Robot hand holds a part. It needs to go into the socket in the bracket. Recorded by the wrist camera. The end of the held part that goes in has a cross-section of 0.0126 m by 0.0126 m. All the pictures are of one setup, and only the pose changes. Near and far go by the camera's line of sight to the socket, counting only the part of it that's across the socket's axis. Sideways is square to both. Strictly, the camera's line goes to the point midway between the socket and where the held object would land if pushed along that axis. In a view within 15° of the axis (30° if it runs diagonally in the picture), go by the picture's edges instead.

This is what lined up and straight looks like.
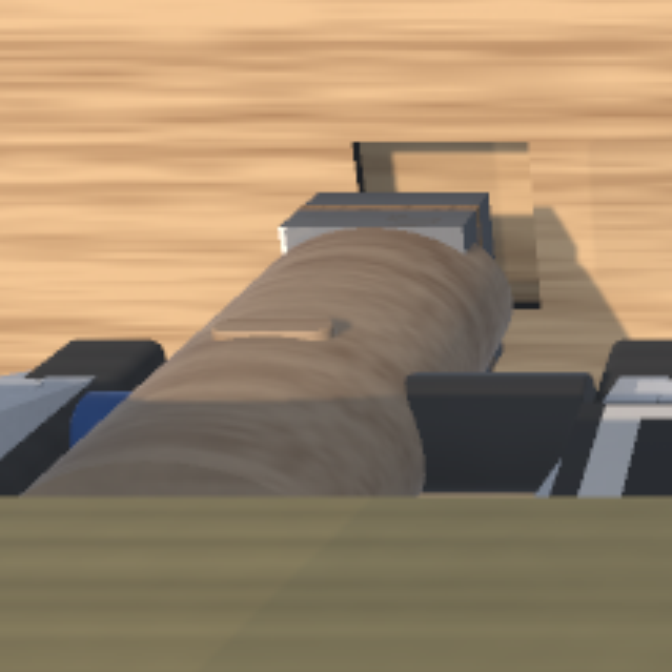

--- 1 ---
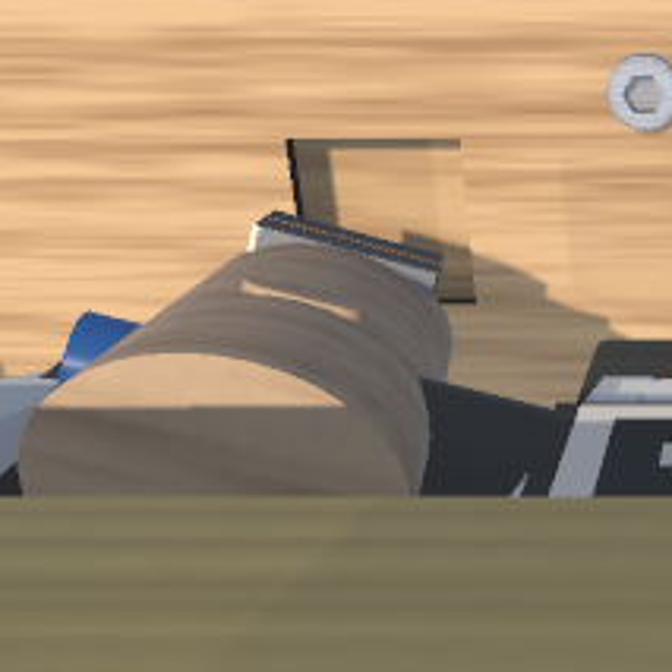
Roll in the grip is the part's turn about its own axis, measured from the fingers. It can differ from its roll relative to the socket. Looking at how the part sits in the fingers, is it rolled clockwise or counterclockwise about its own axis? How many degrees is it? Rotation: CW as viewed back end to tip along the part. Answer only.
17° clockwise

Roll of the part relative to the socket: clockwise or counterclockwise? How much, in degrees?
18° clockwise
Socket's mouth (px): (382, 224)
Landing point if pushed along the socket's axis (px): (386, 260)
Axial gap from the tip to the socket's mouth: 13 mm

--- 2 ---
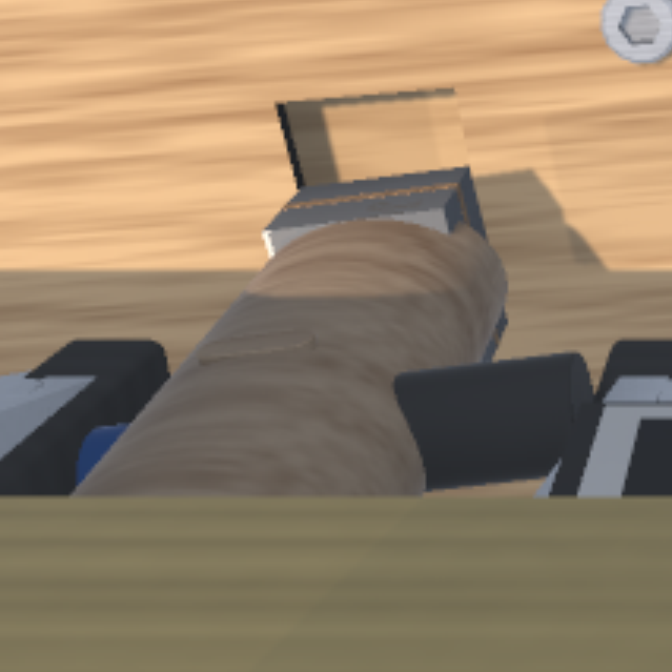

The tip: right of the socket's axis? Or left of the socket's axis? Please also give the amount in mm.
4 mm right

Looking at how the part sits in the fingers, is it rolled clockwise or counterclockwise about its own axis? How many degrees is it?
7° counterclockwise

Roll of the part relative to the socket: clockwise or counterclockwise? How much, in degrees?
3° counterclockwise
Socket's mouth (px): (384, 182)
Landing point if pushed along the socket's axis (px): (438, 206)
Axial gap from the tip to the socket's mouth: 10 mm

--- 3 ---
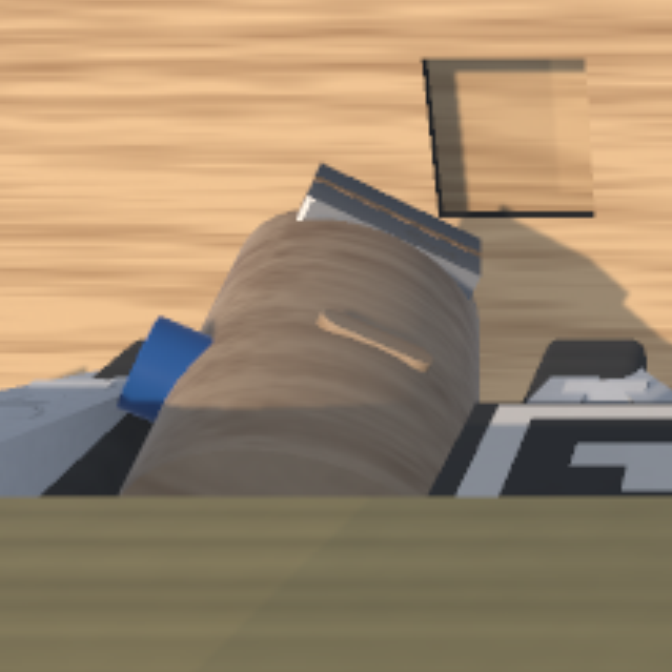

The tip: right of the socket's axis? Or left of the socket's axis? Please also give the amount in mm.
7 mm left

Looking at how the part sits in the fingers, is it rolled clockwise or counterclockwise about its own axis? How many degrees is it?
31° clockwise

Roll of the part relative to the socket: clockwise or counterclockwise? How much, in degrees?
31° clockwise
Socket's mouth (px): (510, 139)
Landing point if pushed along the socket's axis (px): (439, 189)
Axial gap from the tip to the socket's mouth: 24 mm

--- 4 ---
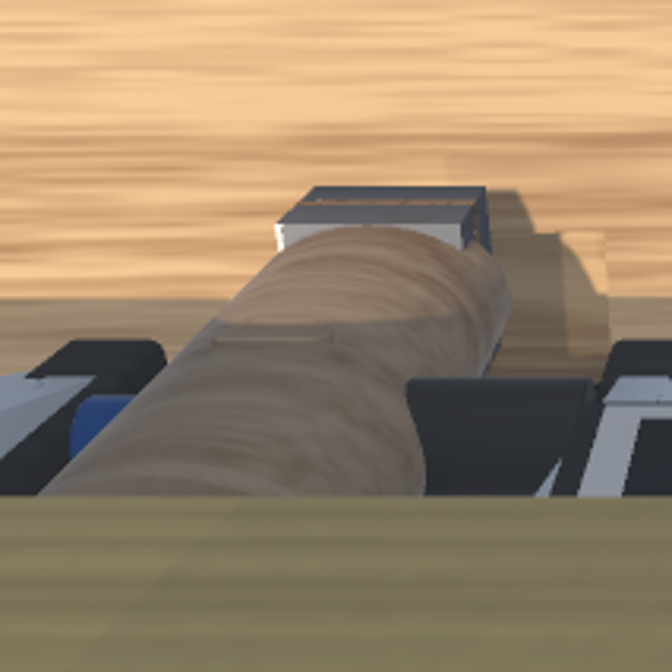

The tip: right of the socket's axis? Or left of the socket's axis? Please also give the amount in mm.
9 mm left

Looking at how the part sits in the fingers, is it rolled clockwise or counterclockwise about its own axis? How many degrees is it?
0°

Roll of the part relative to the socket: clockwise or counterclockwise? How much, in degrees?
1° counterclockwise
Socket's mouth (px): (521, 315)
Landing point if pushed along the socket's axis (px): (425, 237)
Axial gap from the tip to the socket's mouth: 6 mm

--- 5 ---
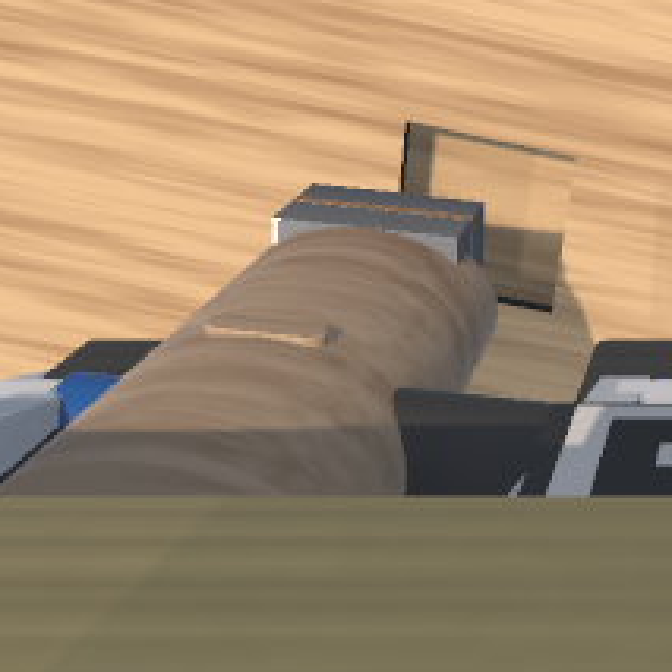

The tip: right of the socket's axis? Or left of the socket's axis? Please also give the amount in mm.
3 mm left

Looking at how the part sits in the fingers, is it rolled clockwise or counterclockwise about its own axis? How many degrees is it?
7° clockwise

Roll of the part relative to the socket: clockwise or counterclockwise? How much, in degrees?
6° counterclockwise
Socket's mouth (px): (480, 220)
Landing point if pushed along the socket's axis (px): (446, 215)
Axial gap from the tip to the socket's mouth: 15 mm

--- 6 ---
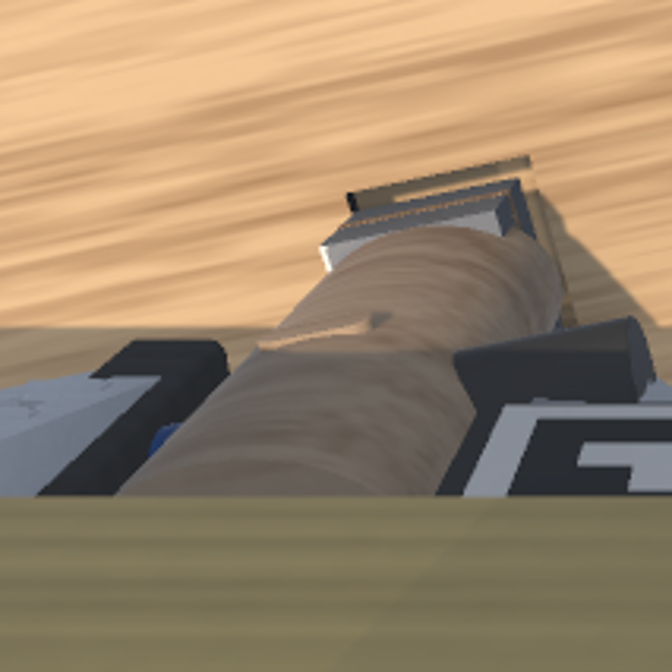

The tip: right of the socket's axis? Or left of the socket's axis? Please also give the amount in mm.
0 mm

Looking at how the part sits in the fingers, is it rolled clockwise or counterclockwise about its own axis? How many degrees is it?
12° counterclockwise

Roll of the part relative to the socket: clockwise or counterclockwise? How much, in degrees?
0°
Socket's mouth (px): (465, 264)
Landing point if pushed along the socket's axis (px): (466, 268)
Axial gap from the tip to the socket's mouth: 1 mm

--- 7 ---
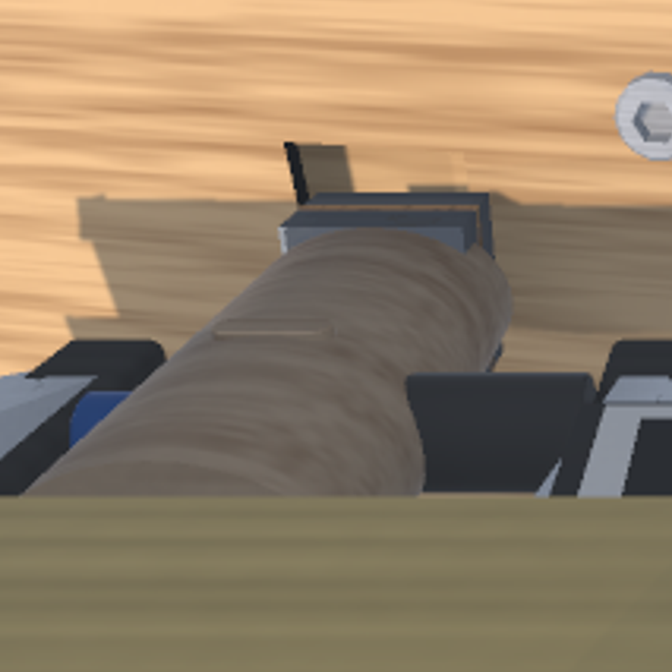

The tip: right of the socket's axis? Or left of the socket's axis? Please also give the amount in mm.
3 mm right

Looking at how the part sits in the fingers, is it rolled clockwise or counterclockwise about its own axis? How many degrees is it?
0°

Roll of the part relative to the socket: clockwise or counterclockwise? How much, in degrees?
0°
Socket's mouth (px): (389, 234)
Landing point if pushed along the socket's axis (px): (428, 255)
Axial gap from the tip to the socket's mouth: 3 mm
